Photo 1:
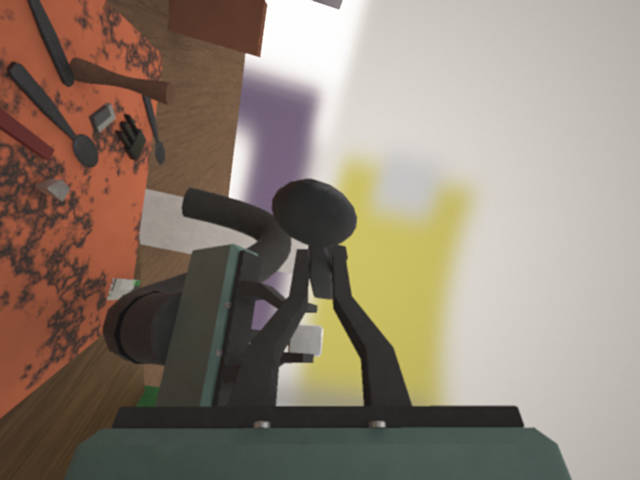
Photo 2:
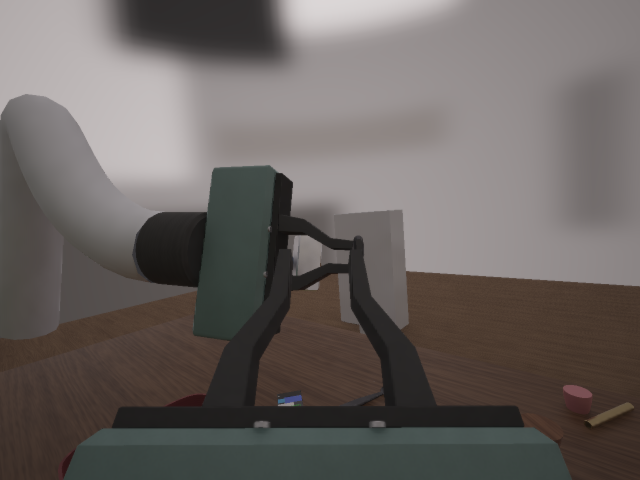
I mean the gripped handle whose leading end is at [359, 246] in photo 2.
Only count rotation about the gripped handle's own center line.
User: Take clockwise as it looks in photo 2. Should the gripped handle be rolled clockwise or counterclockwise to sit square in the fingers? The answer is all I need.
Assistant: Clockwise
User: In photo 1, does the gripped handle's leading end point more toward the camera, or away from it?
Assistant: Away
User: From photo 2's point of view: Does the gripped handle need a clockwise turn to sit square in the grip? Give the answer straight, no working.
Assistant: Yes
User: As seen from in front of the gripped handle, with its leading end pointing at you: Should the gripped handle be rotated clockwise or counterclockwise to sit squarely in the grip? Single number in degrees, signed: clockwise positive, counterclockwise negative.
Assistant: 7.6
